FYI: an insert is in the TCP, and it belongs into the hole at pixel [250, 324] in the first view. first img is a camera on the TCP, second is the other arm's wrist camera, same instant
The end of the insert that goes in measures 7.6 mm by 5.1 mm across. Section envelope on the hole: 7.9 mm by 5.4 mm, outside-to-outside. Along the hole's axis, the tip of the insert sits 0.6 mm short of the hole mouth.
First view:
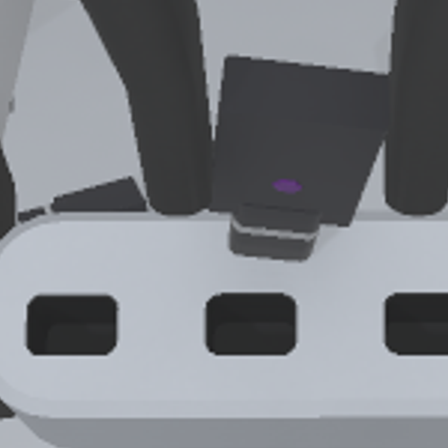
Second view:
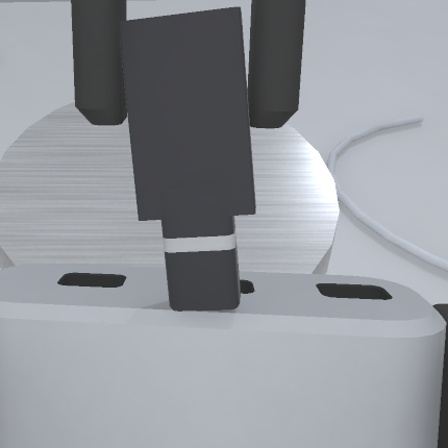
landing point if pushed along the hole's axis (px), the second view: (205, 307)
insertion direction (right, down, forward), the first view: [0.00, 0.31, 0.95]
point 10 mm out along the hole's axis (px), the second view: (222, 205)
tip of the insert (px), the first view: (270, 233)
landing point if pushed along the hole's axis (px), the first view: (271, 235)
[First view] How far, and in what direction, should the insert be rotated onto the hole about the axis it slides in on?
5 degrees counterclockwise
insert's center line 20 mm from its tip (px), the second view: (189, 121)
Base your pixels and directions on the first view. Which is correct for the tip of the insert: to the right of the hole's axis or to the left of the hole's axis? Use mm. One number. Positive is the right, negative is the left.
3
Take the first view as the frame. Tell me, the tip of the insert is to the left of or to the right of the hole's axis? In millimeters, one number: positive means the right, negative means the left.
3
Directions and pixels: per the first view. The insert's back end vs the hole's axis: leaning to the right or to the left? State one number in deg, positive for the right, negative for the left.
6
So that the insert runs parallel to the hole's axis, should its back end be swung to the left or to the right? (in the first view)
left
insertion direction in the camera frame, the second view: [-0.02, 0.99, 0.11]
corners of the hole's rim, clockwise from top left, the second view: (188, 277), (250, 280), (253, 293), (187, 290)
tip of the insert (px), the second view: (205, 302)
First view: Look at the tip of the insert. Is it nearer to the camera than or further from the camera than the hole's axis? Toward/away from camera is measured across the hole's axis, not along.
further
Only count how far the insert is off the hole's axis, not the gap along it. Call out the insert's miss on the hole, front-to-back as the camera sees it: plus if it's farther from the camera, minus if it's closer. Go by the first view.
+8 mm
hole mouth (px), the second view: (220, 285)
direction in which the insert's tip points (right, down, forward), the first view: [-0.11, 0.34, 0.93]
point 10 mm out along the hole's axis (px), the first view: (246, 294)
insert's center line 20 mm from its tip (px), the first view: (292, 149)
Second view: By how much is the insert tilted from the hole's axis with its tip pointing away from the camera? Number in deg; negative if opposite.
2
